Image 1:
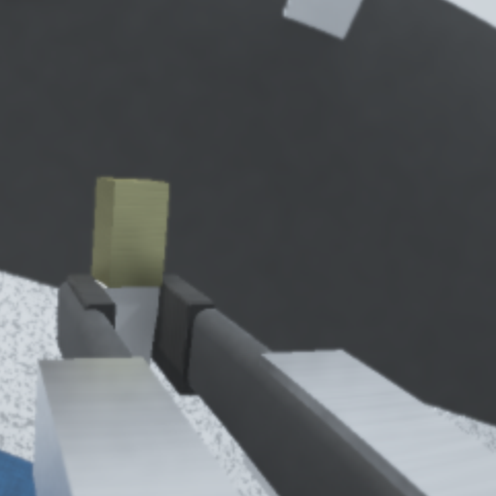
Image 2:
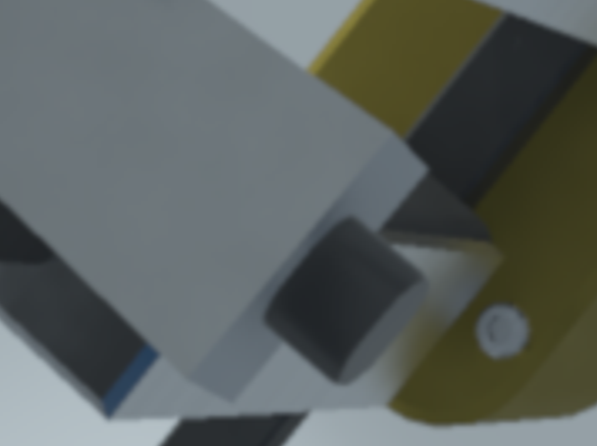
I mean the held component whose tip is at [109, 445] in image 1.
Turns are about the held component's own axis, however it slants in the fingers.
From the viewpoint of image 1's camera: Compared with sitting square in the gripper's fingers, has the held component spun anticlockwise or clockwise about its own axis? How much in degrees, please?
10° anticlockwise
